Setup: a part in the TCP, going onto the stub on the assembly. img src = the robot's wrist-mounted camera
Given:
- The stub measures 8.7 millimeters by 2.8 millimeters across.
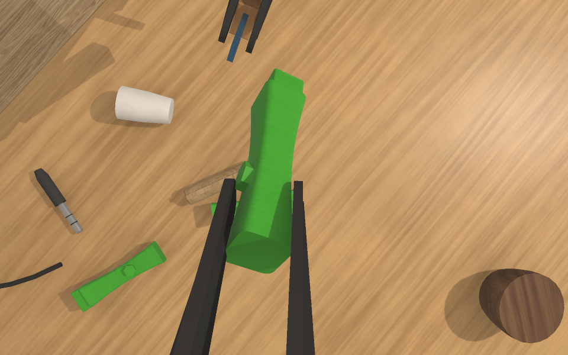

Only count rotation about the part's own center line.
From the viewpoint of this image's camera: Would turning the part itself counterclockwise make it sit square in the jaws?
yes

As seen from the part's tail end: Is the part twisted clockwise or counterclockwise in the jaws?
clockwise
